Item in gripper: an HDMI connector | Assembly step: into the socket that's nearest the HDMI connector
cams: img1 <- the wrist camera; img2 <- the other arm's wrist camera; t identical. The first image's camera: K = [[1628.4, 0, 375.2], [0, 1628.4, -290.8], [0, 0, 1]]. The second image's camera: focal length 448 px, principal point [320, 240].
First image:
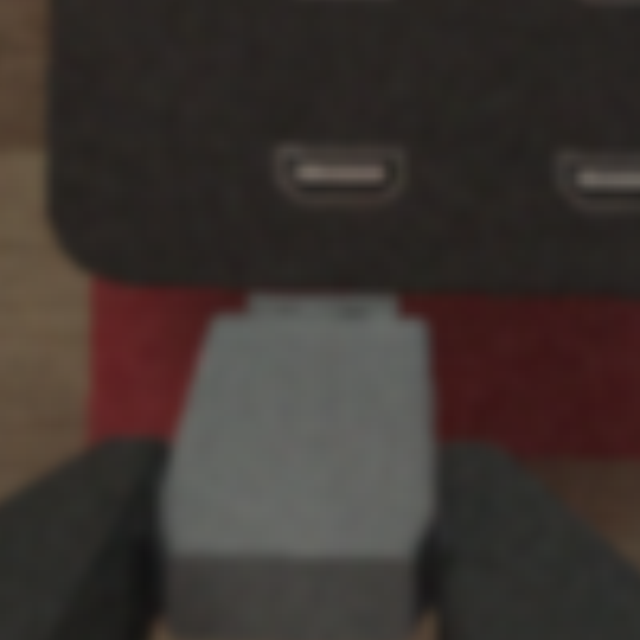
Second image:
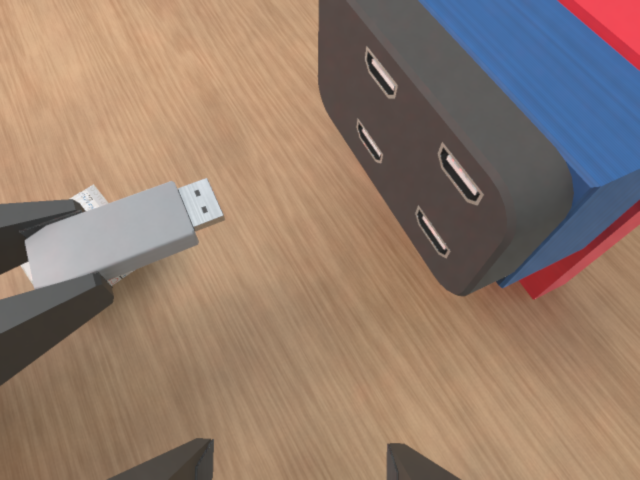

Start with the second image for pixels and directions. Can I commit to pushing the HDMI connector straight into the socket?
Yes. It's lined up and straight, so push it straight in.
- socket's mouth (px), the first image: [341, 175]
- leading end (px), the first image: [323, 319]
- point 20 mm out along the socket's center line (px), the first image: [335, 223]
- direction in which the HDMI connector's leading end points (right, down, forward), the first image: [0.01, 0.01, 1.00]
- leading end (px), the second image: [216, 200]
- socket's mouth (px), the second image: [369, 143]
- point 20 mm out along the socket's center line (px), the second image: [311, 164]
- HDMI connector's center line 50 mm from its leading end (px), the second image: [36, 268]
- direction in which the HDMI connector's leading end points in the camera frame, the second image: [0.90, -0.38, 0.22]
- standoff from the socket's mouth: 49.9 mm
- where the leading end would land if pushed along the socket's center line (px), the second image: [368, 143]
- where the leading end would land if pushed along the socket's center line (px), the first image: [341, 176]
